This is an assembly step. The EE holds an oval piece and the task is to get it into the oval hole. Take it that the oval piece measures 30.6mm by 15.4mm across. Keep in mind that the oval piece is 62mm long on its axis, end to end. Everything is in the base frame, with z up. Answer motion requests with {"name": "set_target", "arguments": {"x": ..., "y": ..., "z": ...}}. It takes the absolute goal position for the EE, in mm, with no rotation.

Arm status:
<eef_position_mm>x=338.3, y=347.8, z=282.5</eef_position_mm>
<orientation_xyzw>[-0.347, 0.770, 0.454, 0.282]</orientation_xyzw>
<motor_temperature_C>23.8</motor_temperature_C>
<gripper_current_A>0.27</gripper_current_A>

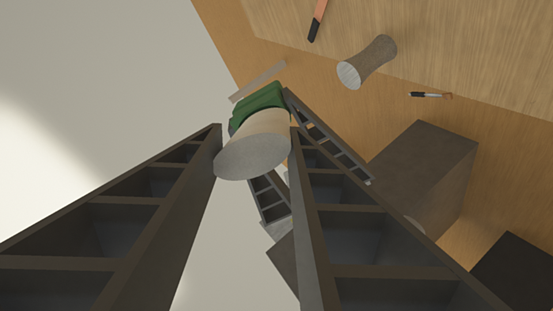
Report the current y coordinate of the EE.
347.8 mm
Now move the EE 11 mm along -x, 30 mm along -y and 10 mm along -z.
{"name": "set_target", "arguments": {"x": 327.3, "y": 317.8, "z": 272.5}}
